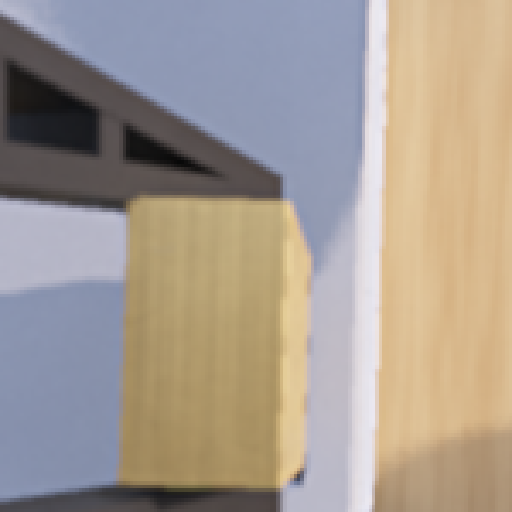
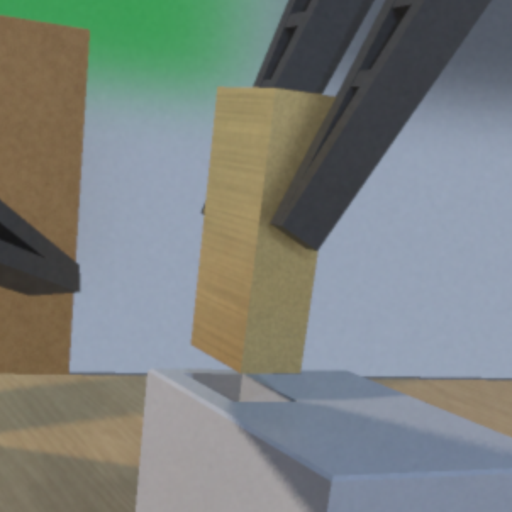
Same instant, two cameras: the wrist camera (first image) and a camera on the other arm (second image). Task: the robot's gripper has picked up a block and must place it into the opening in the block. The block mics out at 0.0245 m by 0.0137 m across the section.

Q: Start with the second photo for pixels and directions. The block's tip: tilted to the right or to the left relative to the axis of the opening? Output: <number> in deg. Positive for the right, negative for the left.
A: 0

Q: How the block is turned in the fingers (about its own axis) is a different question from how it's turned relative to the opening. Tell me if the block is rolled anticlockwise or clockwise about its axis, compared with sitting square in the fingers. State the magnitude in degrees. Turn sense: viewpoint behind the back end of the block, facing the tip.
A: clockwise, 1°

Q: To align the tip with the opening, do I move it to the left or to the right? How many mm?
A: 0 mm

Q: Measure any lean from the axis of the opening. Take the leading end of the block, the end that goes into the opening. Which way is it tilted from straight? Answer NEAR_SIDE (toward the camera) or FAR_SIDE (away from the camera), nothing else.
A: FAR_SIDE

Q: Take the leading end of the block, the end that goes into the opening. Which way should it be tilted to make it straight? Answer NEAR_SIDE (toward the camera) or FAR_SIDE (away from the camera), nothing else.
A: NEAR_SIDE

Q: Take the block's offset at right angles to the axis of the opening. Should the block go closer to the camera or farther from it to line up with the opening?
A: Farther

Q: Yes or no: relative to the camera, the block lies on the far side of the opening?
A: No

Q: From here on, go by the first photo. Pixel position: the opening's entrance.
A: [245, 379]

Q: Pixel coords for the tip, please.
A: [249, 358]

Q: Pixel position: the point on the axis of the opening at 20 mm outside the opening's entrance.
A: [229, 383]

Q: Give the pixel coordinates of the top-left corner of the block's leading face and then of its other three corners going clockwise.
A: [193, 253], [310, 257], [304, 463], [187, 461]

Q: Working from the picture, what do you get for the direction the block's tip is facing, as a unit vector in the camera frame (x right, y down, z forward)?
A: [-0.07, 0.04, 1.00]

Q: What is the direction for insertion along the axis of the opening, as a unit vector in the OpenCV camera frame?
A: [-0.06, 0.00, 1.00]

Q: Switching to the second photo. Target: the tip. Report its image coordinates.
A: [243, 358]

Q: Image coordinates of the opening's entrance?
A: [238, 386]

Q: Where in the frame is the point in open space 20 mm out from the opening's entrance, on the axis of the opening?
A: [249, 293]

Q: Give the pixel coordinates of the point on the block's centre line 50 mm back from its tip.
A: [275, 104]

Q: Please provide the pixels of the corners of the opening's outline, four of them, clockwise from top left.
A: [182, 373], [242, 373], [298, 401], [233, 401]

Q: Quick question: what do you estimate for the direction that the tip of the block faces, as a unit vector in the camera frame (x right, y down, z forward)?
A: [-0.11, 0.93, 0.34]

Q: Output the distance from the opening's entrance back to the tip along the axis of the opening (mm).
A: 7 mm

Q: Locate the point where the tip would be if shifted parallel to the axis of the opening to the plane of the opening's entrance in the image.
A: [240, 389]

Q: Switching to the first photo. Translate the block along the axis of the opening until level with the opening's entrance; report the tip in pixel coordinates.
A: [253, 358]
